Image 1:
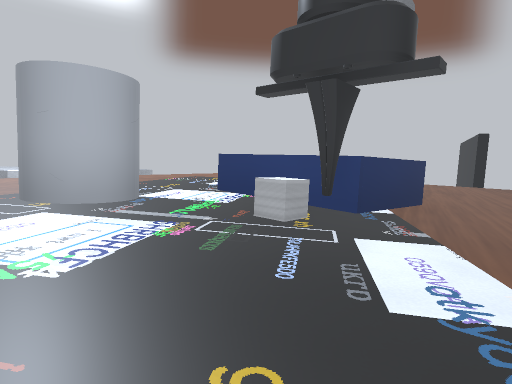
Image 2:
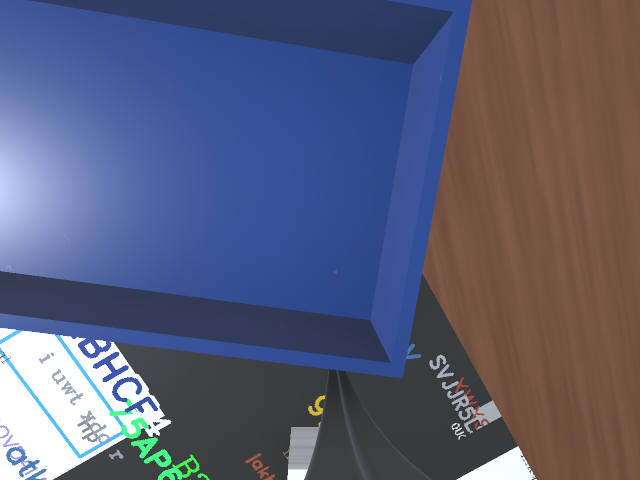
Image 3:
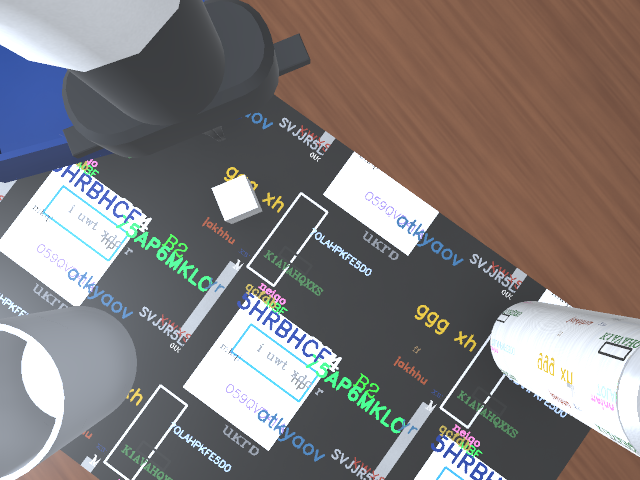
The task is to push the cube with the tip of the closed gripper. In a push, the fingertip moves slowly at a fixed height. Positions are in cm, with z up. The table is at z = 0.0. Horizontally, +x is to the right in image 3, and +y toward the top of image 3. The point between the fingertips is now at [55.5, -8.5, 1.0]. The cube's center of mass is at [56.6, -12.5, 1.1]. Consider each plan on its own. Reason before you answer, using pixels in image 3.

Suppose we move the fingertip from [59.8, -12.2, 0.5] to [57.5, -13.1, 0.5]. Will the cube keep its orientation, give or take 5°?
Center of mass: [237, 200]
Path: [288, 196] to [253, 210]
Looking along the push, its line passes 0.9 cm left of the center of mass.
Pushing on the left turns it clockwise.
Answer: No

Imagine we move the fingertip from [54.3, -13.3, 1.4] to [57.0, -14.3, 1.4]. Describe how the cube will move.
Center of mass: [237, 200]
Path: [199, 211] to [242, 226]
Looking along the push, its line passes 1.5 cm right of the center of mass.
Pushing on the right turns it counterclockwise.
Answer: It slides, and turns counterclockwise by about 30° (seen from above).
